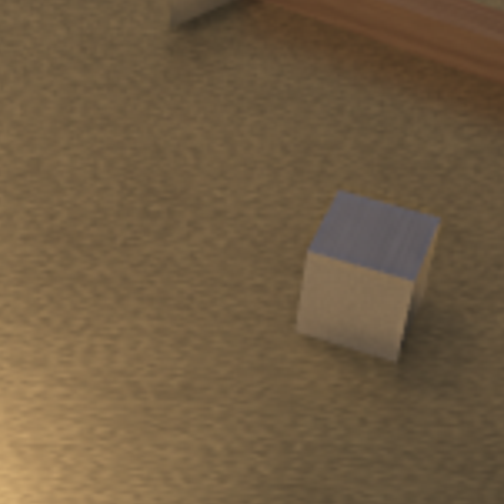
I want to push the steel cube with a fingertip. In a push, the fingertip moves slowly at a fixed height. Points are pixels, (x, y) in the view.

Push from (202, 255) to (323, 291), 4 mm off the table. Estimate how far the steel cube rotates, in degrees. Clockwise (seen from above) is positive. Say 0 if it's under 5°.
0
